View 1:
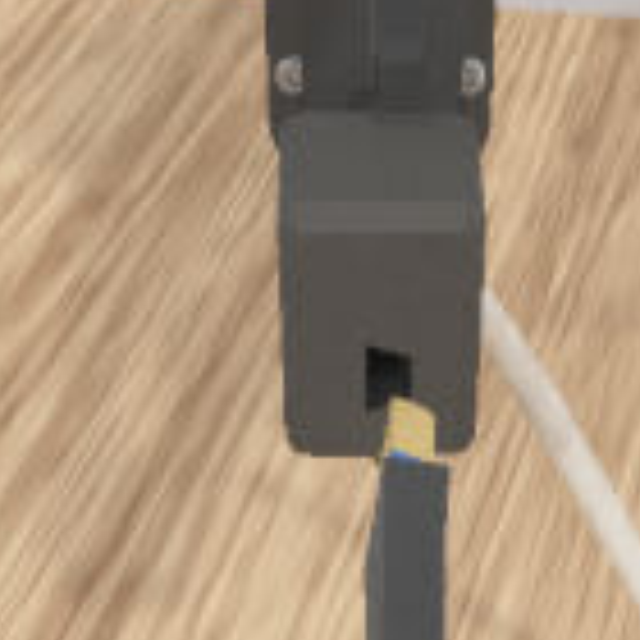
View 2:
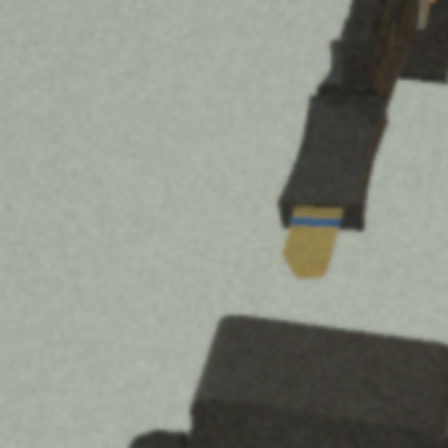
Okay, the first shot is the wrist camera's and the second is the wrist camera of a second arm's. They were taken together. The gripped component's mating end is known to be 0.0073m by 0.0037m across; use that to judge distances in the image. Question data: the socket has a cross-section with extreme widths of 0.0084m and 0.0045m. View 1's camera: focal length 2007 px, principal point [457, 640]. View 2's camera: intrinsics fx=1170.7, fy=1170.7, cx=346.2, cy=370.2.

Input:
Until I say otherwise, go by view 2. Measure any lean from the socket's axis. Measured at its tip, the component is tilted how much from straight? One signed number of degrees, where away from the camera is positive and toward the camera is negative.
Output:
+2°
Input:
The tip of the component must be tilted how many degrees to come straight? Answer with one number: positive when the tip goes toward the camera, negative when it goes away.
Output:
+2°
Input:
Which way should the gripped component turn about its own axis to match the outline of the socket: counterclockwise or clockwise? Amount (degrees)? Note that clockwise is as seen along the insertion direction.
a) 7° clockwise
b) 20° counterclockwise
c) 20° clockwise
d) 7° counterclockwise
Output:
d
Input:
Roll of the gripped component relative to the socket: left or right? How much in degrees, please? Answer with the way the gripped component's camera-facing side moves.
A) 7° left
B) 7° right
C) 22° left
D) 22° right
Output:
A
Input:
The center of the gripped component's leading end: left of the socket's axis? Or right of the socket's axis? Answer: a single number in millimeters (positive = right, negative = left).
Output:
-11
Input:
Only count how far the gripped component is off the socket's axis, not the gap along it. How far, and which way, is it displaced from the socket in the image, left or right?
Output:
11 mm left
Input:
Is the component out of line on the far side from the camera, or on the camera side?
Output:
On the far side from the camera, 3 mm.
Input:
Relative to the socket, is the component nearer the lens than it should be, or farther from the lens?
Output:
Farther
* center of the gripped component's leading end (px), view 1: [408, 421]
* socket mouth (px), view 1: [388, 379]
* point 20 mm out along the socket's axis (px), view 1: [393, 527]
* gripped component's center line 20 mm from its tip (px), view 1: [404, 593]
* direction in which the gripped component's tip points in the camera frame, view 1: [0.00, -0.74, 0.67]
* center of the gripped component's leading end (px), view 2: [306, 272]
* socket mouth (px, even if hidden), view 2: [365, 375]
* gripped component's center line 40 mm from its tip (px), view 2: [351, 100]
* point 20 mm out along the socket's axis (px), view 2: [387, 271]
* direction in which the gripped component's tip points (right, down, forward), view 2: [-0.16, 0.75, -0.64]
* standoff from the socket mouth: 19 mm
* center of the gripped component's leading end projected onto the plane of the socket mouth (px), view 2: [279, 368]
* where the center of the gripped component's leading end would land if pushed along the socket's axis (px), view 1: [401, 282]
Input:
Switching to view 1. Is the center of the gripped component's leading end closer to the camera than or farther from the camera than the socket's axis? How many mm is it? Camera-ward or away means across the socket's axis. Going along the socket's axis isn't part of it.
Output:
closer, 11 mm
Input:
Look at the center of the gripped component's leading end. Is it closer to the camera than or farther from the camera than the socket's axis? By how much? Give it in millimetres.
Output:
closer, 11 mm
